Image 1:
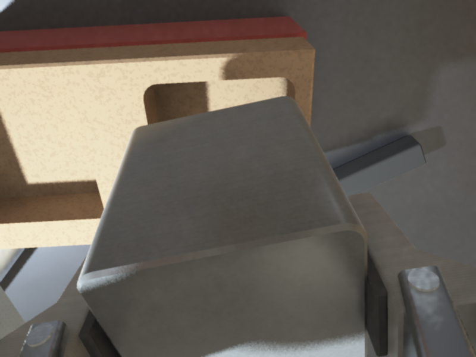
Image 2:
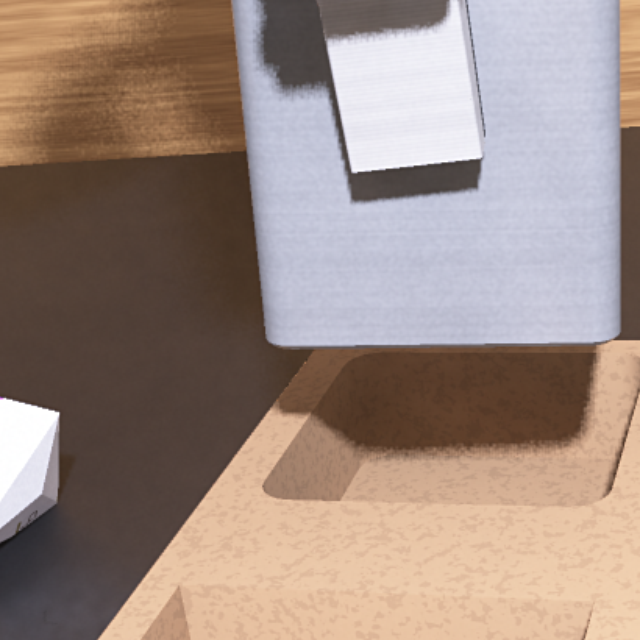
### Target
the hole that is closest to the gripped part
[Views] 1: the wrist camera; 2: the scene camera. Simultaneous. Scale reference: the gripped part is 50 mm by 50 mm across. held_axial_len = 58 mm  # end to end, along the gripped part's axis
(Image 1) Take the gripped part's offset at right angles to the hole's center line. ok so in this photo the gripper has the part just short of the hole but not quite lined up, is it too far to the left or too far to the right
too far to the right

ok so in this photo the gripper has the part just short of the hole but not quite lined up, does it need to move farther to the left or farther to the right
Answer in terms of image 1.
farther to the left

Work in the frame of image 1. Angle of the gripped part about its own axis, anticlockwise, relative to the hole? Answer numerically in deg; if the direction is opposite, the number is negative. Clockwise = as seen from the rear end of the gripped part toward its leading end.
9

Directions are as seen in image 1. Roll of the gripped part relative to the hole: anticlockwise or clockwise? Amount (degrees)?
anticlockwise, 9°

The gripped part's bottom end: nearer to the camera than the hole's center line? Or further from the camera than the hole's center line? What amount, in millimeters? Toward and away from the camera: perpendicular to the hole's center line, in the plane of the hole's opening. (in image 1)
0.0 mm

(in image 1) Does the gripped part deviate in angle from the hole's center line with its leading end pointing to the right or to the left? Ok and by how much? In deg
left, 2°

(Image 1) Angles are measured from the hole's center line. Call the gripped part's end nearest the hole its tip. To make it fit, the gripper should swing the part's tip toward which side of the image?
Right

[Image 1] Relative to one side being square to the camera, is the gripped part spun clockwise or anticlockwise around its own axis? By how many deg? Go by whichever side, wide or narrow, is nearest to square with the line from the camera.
anticlockwise, 7°

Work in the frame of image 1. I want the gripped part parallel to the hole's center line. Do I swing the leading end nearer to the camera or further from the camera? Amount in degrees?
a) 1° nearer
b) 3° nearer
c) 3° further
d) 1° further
c
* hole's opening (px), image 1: (223, 150)
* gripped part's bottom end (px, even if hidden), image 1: (228, 180)
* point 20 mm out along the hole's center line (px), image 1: (223, 177)
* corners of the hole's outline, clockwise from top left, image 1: (140, 84), (295, 76), (291, 204), (163, 211)
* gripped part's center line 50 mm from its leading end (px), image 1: (240, 308)
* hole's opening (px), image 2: (465, 420)
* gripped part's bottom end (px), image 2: (454, 288)
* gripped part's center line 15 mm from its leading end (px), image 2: (449, 193)
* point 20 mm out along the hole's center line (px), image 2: (452, 303)
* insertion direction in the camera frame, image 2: [0.09, 0.89, 0.44]
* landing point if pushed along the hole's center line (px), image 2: (467, 416)
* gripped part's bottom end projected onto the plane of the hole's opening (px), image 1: (227, 150)

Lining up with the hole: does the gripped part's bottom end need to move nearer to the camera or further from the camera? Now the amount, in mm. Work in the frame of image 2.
nearer, 1.5 mm
